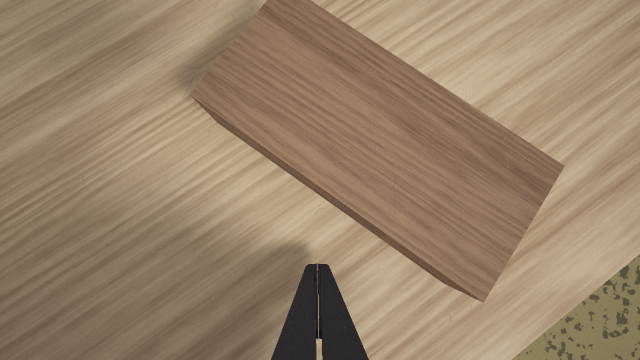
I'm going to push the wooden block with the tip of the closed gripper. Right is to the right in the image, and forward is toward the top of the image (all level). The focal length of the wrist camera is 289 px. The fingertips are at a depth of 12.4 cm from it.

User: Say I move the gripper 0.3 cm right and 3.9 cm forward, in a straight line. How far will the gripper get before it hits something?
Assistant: About 2.8 cm

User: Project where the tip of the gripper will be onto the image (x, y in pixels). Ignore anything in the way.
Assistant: [323, 178]

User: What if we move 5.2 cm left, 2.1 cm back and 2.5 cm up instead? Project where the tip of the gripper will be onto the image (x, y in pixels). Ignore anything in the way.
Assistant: [161, 343]

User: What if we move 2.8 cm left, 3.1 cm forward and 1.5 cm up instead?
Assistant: [246, 191]
